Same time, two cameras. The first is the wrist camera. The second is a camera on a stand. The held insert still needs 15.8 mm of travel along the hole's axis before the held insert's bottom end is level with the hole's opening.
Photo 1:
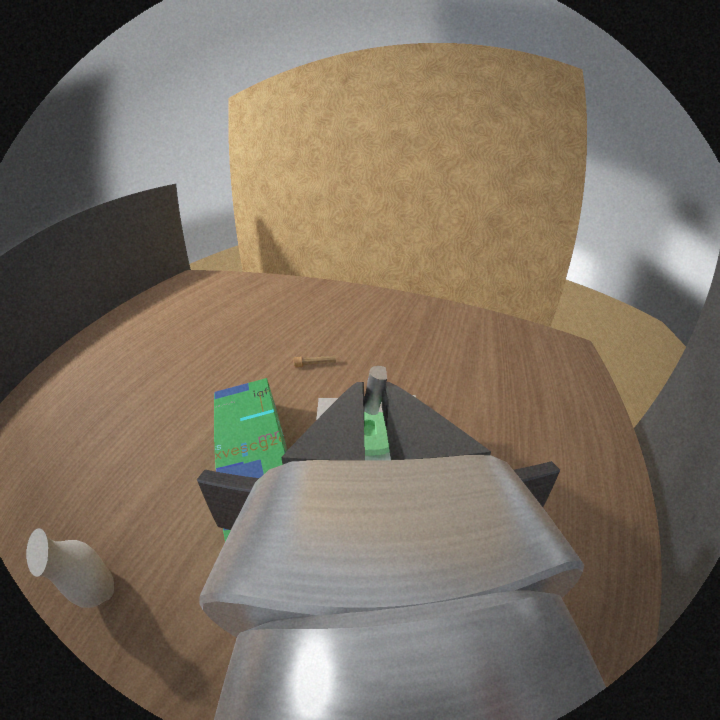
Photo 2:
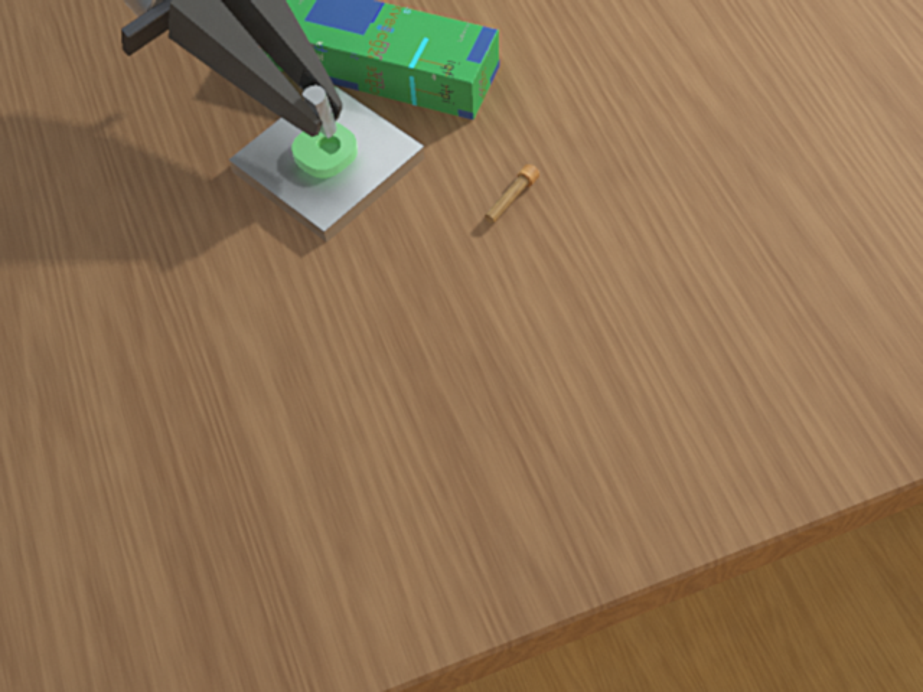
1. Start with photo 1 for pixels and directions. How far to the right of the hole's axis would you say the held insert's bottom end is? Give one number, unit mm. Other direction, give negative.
1.1

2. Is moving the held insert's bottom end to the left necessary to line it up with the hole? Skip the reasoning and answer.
yes

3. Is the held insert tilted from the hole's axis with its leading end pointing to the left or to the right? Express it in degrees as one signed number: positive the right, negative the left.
-7

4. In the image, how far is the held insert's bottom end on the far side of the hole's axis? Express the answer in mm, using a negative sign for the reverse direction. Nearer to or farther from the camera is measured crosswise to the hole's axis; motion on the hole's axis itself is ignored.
2.8

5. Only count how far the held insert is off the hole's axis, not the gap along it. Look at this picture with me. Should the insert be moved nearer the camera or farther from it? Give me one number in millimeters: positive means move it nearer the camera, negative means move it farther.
+2.8 mm

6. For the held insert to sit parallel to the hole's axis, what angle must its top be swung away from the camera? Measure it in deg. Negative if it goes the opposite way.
-1

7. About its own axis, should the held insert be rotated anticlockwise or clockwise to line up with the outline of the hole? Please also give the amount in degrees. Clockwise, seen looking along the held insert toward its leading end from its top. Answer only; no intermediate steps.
2° anticlockwise
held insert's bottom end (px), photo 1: [372, 407]
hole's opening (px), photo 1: [369, 427]
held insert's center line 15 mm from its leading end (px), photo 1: [376, 389]
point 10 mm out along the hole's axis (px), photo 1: [369, 417]
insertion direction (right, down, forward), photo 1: [0.00, 0.80, 0.60]
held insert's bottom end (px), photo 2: [325, 128]
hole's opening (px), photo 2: [328, 145]
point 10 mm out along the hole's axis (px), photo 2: [325, 132]
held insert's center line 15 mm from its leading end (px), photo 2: [319, 111]
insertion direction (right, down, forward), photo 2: [0.04, 0.53, 0.85]
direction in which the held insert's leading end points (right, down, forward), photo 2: [0.12, 0.44, 0.89]
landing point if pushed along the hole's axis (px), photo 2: [329, 149]
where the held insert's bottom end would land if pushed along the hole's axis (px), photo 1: [371, 424]

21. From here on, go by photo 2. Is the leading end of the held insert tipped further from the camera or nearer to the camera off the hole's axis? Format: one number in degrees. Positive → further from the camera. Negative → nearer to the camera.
5
